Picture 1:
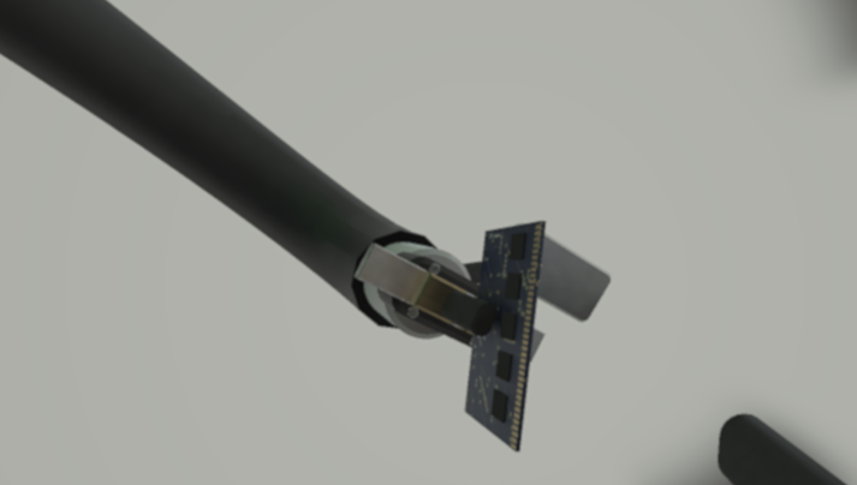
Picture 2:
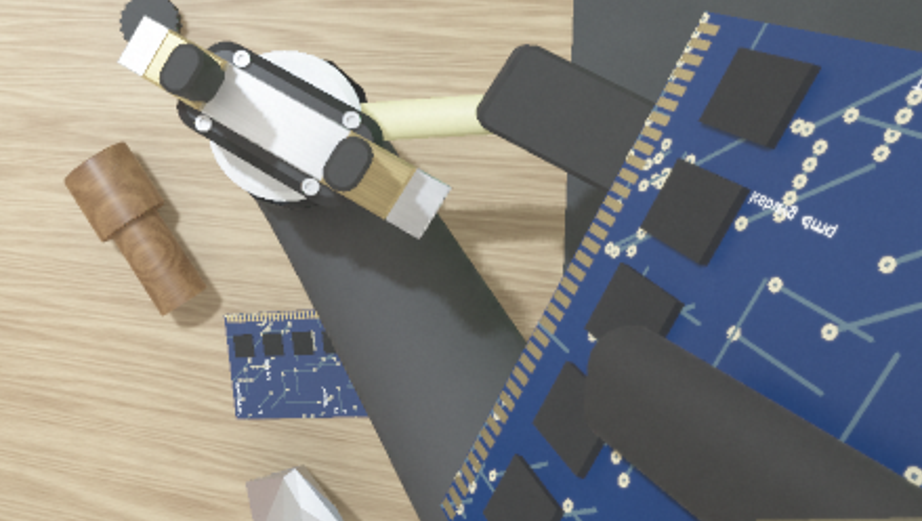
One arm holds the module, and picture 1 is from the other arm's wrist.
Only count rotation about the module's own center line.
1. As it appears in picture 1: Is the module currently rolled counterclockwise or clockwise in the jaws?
Counterclockwise
